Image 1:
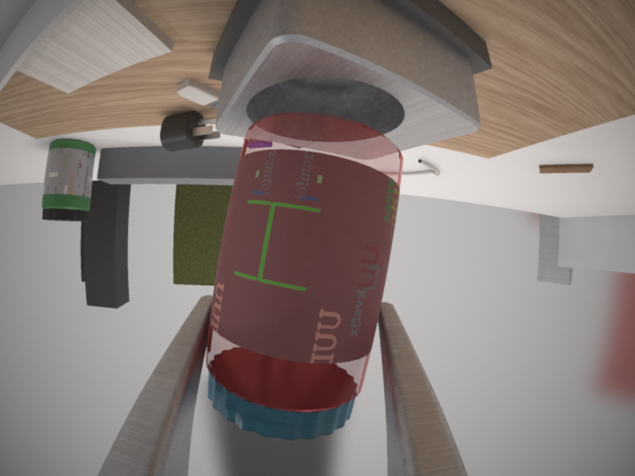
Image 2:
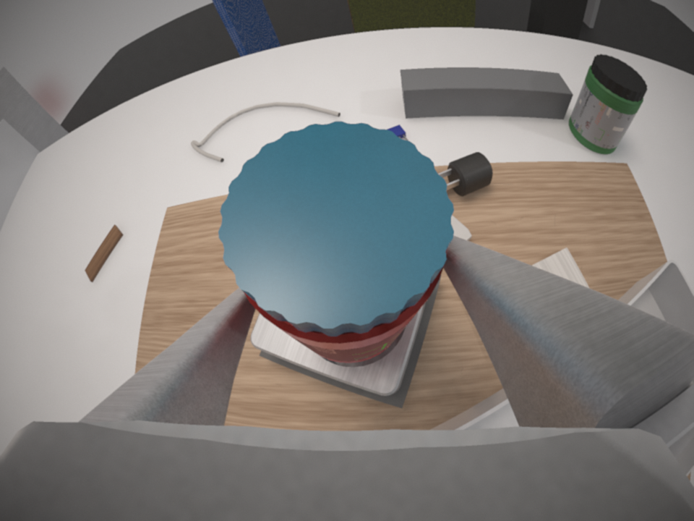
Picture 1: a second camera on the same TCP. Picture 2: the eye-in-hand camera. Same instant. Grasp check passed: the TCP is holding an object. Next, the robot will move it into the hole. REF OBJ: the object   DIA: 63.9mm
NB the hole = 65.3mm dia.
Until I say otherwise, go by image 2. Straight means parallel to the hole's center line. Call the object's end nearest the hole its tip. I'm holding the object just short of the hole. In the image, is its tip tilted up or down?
Up

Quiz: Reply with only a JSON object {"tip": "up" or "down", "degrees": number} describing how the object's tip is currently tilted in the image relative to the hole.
{"tip": "up", "degrees": 2}

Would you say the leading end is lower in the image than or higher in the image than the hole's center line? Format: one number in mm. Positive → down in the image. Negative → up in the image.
-1

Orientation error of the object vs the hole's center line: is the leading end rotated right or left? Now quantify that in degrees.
9° left

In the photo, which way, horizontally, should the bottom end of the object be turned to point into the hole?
Right

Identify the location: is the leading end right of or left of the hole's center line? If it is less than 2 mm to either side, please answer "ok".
ok
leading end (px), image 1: [324, 148]
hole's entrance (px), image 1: [325, 117]
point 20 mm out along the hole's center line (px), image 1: [324, 162]
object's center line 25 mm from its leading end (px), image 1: [313, 207]
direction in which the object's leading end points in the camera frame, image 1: [0.18, -0.98, 0.05]
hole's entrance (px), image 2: [352, 312]
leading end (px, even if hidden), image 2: [348, 305]
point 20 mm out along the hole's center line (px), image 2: [346, 303]
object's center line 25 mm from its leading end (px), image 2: [346, 293]
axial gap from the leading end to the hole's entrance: 14 mm
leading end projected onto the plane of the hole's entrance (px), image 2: [352, 311]
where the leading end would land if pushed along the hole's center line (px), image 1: [325, 117]
